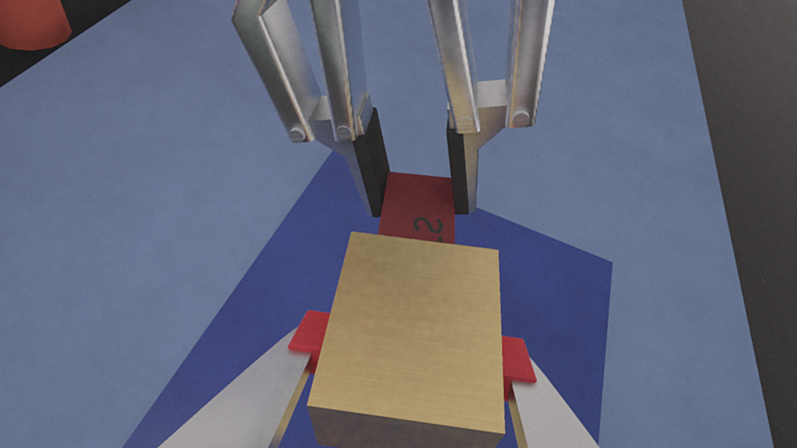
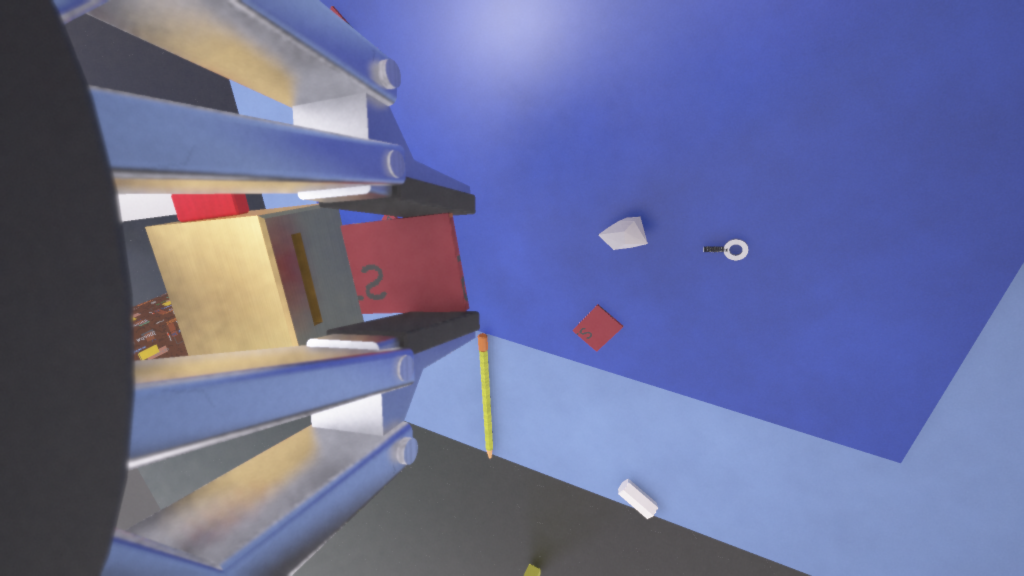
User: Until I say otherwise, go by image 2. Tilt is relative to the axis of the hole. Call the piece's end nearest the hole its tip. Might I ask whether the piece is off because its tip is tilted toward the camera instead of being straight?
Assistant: Yes
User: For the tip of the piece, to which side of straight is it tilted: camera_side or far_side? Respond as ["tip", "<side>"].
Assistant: ["tip", "camera_side"]
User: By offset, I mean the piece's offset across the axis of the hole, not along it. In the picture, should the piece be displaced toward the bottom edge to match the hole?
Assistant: Yes
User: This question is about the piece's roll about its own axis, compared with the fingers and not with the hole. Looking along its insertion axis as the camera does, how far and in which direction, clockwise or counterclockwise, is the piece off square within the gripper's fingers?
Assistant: It's 13° counterclockwise off square in the fingers.
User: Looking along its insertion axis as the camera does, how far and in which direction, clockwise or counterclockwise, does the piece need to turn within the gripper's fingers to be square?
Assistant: It needs to turn 13° clockwise in the fingers.
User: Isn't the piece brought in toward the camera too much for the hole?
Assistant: No
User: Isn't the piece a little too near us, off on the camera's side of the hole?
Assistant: No
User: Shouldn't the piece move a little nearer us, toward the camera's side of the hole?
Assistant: Yes
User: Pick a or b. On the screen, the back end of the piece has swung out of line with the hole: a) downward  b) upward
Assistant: b
